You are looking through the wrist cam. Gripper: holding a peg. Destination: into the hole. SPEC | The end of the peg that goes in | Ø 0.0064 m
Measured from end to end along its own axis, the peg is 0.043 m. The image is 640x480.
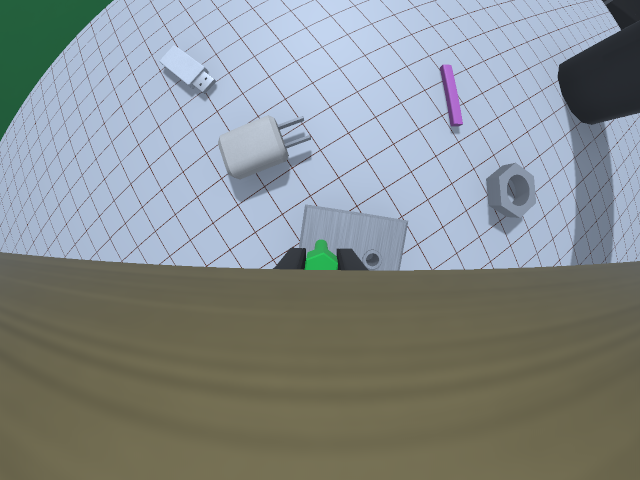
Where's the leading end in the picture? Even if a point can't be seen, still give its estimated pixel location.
[321, 245]

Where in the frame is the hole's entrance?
[372, 259]

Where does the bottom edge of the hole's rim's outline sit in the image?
[372, 266]

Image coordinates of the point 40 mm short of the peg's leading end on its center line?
[320, 268]

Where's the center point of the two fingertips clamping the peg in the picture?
[320, 262]

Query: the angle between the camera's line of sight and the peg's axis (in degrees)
12.4°

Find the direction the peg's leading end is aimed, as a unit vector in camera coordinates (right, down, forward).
[0.01, -0.20, 0.98]

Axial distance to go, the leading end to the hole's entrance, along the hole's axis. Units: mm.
Can't tell exactly when looking along the axis: probably 7 to 24 mm. A look from the side would settle it.

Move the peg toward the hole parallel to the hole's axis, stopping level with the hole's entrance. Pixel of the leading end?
[321, 242]

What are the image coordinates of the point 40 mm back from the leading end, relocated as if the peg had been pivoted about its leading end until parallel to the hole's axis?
[319, 259]

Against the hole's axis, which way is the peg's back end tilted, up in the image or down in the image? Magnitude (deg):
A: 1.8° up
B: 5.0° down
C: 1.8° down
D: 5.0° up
B

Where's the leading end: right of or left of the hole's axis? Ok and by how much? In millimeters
Left, 28.3 mm

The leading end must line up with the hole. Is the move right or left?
Right

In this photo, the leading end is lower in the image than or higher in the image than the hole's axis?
Higher

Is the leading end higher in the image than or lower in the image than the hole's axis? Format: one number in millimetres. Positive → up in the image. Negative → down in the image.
9.7
